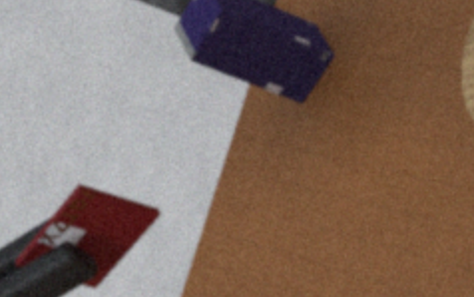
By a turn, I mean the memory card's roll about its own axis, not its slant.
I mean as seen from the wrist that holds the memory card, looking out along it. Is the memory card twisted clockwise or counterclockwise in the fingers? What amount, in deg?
counterclockwise, 2.2°
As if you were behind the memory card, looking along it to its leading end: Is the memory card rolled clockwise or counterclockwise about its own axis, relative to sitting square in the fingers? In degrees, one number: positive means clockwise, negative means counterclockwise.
-2.2
